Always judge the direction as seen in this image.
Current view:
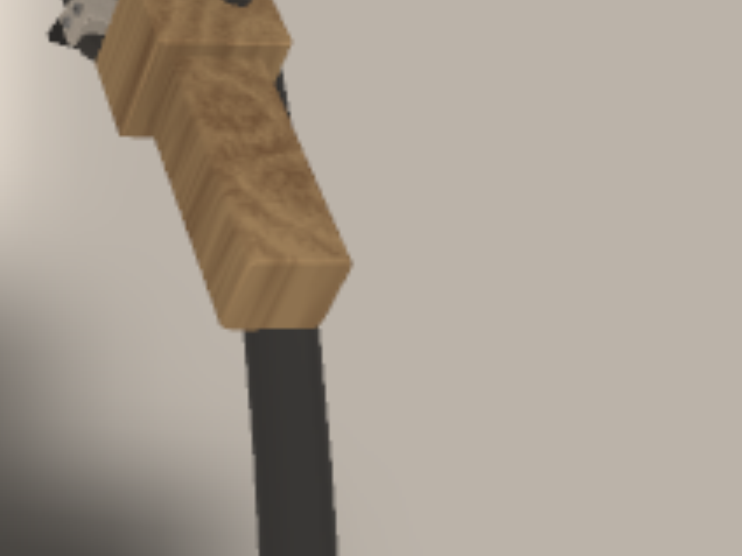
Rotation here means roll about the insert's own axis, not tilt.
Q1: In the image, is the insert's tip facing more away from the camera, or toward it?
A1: Toward
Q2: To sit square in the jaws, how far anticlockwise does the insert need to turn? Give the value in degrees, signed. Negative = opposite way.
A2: -16
